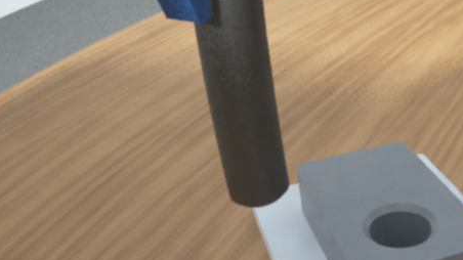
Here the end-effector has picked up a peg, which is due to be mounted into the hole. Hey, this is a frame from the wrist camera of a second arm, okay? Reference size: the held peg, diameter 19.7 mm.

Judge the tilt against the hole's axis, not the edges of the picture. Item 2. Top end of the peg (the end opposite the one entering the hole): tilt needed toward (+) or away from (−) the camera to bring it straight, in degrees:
-2°

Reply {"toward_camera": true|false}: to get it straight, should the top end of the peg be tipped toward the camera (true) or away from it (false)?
{"toward_camera": false}
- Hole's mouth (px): (400, 224)
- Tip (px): (260, 193)
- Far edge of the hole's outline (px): (395, 206)
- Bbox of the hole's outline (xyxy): [368, 206, 431, 243]
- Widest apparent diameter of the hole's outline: 64 px
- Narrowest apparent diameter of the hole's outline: 38 px
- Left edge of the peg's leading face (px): (236, 196)
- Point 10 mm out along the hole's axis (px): (399, 197)
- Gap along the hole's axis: 10 mm
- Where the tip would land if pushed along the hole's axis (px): (265, 219)
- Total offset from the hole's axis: 44 mm
